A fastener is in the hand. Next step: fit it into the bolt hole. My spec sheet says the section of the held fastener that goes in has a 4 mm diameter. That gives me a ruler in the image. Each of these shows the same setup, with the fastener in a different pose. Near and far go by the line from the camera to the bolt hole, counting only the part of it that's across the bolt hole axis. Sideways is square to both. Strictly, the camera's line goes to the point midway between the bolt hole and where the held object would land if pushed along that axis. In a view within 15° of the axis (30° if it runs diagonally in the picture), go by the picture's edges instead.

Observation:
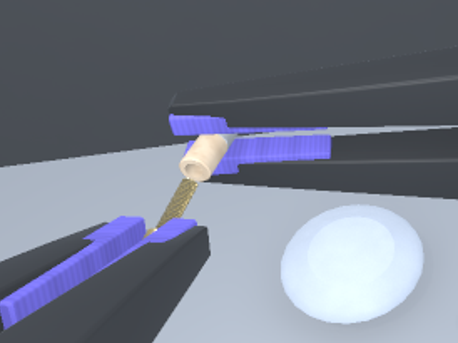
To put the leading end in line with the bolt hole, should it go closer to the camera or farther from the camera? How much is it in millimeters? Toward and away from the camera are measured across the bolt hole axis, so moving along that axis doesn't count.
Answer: 1.8 mm farther

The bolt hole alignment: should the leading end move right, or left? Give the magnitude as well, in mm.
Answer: 0.8 mm left

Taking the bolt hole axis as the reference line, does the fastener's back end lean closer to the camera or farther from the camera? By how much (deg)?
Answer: 15.1 degrees farther

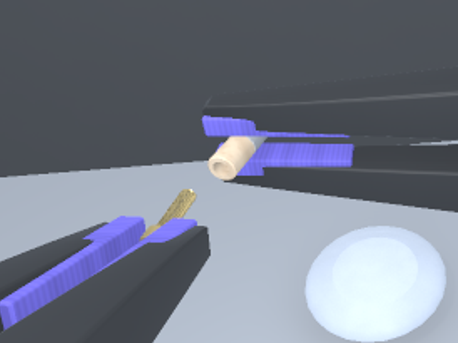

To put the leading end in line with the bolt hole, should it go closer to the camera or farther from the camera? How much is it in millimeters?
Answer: 2.0 mm closer

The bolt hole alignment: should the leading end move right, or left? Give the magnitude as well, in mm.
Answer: 1.9 mm right

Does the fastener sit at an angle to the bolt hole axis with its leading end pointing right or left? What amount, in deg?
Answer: 4.7 degrees left

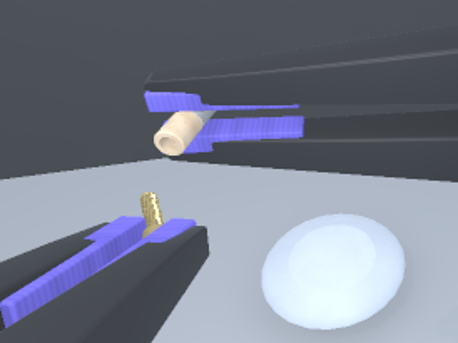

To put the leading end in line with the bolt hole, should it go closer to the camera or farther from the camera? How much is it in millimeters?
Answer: 4.5 mm closer

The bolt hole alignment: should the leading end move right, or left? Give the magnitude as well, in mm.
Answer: 4.4 mm left

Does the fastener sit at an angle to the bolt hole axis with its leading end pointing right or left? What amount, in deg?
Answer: 23.6 degrees left
